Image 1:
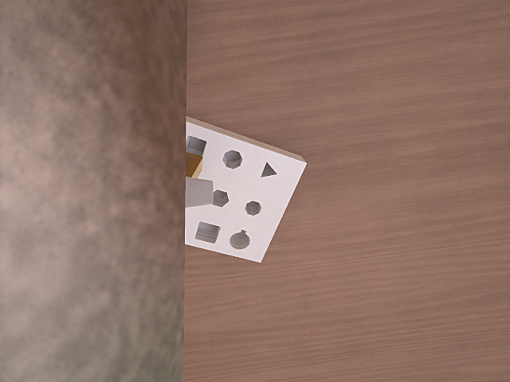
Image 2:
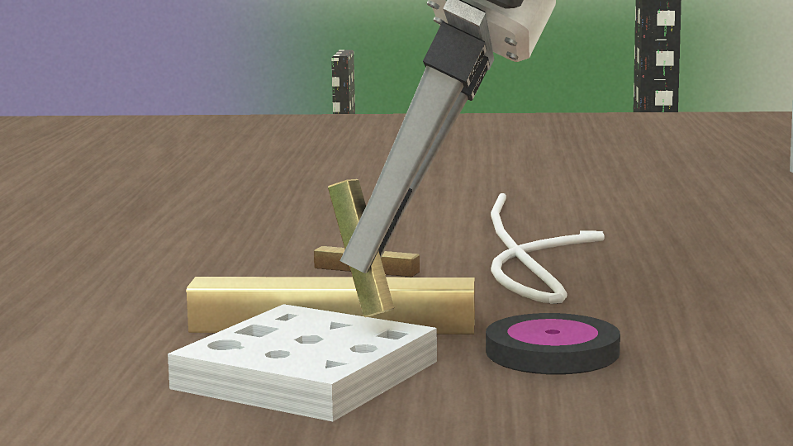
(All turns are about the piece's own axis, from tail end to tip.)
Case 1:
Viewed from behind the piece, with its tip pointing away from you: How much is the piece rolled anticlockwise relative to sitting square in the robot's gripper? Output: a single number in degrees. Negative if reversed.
-21.4
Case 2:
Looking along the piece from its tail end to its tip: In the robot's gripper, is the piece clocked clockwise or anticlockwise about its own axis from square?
clockwise
